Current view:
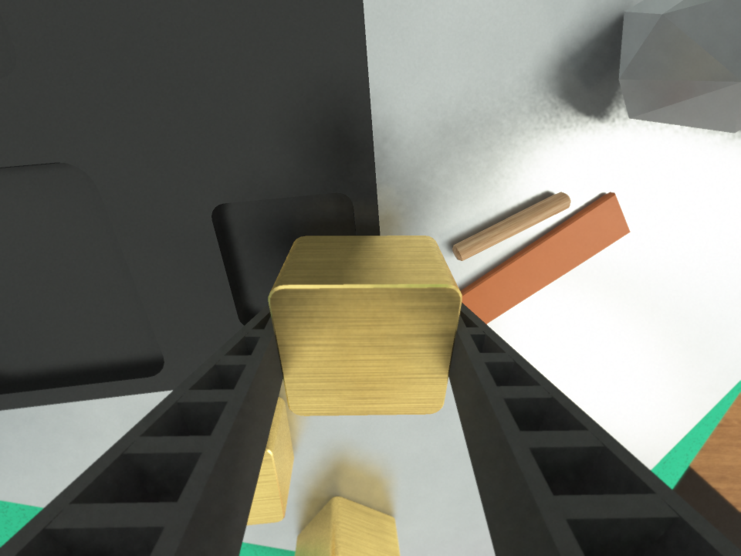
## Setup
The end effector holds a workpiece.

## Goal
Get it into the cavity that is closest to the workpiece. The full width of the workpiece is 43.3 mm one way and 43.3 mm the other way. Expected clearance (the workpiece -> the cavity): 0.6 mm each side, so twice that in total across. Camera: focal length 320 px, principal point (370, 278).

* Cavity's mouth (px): (292, 265)
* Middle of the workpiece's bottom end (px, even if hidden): (365, 297)
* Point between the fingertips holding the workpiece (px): (365, 312)
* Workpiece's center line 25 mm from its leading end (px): (366, 350)
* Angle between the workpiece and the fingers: 0.0°
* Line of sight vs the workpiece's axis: 33.4°
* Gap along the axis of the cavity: 8.9 mm
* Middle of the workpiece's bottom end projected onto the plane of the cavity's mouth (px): (364, 286)
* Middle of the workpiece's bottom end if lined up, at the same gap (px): (288, 274)
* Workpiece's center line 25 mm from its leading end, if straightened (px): (372, 338)
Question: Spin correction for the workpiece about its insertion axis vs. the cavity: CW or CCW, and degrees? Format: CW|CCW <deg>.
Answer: CCW 4.4
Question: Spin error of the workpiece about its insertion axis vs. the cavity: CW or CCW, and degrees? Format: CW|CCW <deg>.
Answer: CW 4.4
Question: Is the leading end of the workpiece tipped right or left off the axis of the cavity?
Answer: Right
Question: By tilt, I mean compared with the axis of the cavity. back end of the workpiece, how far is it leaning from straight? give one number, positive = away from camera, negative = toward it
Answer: +8.8°
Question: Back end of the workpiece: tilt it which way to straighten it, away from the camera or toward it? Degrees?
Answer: Toward the camera, 8.8°
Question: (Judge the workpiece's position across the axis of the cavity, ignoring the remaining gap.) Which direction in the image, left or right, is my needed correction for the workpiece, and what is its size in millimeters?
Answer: Left, 24.9 mm
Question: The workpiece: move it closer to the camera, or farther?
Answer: Closer
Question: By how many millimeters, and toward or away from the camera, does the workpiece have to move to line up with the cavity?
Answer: 4.9 mm toward the camera.
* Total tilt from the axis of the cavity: 9.1°
